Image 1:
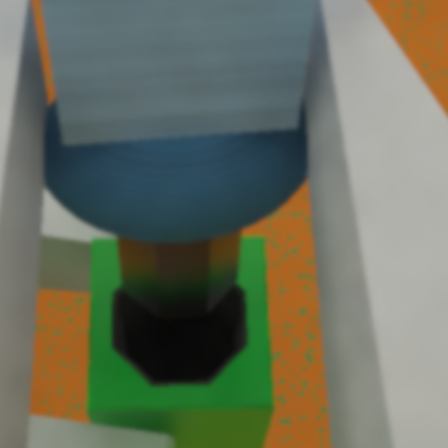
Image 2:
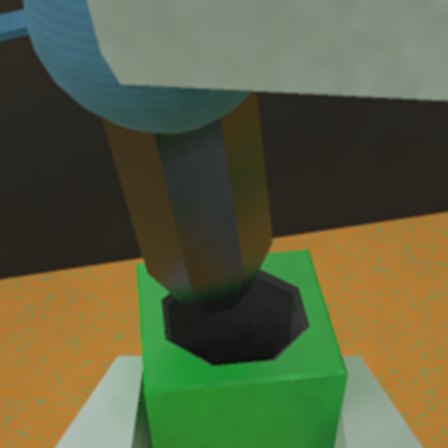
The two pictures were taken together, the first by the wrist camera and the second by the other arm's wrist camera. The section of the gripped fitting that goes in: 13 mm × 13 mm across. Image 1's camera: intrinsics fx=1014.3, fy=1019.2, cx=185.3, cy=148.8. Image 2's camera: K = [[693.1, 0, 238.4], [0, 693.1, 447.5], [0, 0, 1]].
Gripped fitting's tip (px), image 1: (178, 291)
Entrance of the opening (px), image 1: (179, 318)
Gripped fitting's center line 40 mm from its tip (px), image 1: (175, 65)
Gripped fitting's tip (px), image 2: (215, 290)
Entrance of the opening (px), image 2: (234, 312)
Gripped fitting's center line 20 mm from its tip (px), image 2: (179, 112)
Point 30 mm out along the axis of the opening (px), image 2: (232, 25)
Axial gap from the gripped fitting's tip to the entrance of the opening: 3.4 mm
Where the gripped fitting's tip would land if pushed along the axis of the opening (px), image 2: (215, 314)
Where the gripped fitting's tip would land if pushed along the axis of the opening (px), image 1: (178, 301)
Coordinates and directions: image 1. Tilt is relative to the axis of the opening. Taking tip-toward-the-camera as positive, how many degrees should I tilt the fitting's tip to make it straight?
-7 degrees
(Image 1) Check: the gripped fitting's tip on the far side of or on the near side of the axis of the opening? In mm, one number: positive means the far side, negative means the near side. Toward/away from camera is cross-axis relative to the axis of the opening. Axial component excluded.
2.1
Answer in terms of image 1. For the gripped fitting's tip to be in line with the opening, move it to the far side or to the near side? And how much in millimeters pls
Near side, 2.1 mm
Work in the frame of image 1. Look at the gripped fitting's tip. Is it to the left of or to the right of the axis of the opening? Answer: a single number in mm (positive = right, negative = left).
-0.1
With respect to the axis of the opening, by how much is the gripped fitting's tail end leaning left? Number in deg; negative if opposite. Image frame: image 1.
0
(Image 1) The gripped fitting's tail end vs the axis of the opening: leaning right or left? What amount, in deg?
0°
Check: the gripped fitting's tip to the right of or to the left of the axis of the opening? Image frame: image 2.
Left
